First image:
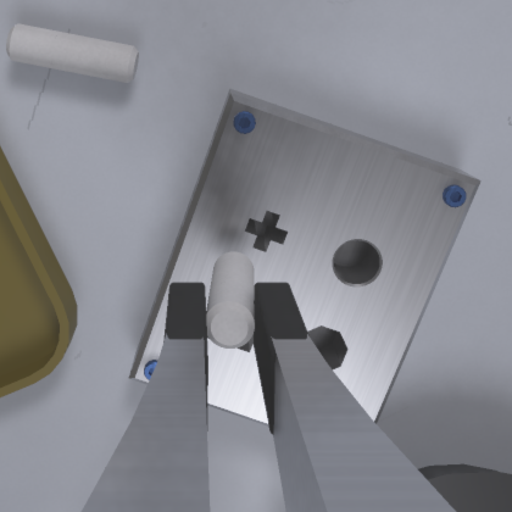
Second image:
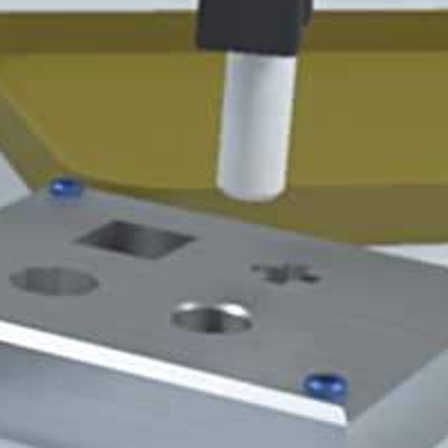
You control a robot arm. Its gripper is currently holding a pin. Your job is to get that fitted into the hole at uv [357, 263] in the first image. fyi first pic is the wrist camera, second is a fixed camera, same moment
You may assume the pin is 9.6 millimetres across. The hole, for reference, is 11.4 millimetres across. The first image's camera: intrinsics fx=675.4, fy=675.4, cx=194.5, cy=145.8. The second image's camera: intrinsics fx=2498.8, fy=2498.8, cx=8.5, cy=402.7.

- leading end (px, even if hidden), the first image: (233, 269)
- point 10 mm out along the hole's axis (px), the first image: (365, 277)
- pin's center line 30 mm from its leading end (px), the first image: (229, 322)
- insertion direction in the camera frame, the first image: [0.04, -0.16, 0.99]
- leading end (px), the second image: (249, 194)
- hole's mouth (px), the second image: (210, 318)
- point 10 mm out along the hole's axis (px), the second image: (216, 248)
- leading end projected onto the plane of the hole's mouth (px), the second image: (244, 251)
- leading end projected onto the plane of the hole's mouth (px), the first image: (233, 257)

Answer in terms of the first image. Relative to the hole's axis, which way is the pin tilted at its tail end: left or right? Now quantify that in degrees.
left, 2°

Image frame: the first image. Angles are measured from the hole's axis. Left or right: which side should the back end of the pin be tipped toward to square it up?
Right

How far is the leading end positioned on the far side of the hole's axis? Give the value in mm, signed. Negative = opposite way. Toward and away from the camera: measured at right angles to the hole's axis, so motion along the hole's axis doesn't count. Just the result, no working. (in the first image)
-11

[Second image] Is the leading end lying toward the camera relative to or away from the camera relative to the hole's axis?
away

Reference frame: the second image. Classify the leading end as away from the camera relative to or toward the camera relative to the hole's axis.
away
